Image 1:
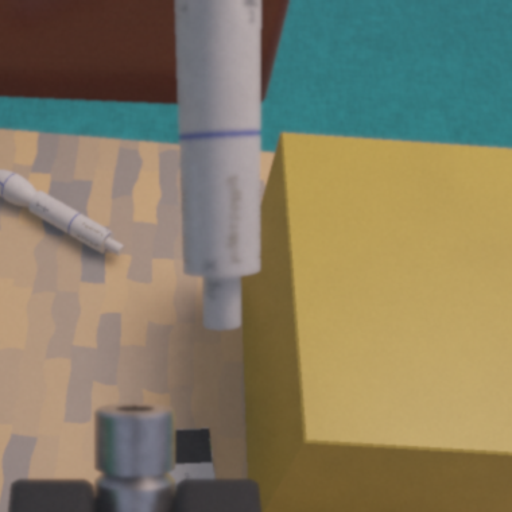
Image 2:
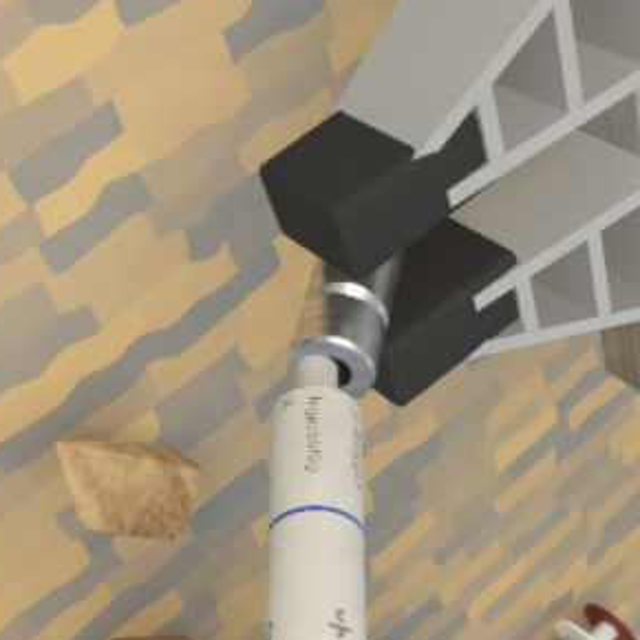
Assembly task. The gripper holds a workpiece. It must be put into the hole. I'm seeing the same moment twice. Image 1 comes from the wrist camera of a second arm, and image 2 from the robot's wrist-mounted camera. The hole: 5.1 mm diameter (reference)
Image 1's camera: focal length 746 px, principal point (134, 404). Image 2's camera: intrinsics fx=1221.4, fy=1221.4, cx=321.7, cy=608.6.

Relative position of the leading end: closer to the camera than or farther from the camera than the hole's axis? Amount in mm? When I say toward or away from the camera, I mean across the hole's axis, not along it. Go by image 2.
11.2 mm closer
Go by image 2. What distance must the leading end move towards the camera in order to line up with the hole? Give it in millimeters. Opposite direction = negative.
-11.2
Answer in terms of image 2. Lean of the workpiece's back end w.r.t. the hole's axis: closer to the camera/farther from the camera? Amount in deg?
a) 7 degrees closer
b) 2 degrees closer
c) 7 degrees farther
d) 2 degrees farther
b
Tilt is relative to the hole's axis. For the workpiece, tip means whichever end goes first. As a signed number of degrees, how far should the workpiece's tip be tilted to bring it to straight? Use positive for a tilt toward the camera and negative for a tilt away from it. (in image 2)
+2°
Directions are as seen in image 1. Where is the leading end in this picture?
(222, 325)
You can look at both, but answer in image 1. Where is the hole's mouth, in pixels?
(134, 408)
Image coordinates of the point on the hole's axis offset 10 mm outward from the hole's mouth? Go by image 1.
(134, 331)
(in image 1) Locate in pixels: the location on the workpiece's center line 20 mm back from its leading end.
(219, 153)
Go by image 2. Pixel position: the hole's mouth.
(330, 372)
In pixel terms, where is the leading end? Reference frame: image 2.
(316, 369)
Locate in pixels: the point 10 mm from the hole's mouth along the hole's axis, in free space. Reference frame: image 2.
(314, 435)
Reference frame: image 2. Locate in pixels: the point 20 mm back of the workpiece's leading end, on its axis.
(315, 521)
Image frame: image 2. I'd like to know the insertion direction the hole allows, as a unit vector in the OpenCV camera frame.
[0.19, -0.82, 0.54]
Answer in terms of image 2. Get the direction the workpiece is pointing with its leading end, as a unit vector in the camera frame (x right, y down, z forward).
[0.00, -0.83, 0.55]
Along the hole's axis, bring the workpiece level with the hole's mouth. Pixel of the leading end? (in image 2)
(335, 299)
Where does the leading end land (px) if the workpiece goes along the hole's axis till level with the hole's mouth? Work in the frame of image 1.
(220, 413)
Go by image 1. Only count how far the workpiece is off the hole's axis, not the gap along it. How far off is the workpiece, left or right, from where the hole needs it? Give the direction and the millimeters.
10.9 mm right
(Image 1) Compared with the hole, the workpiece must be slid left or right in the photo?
Left
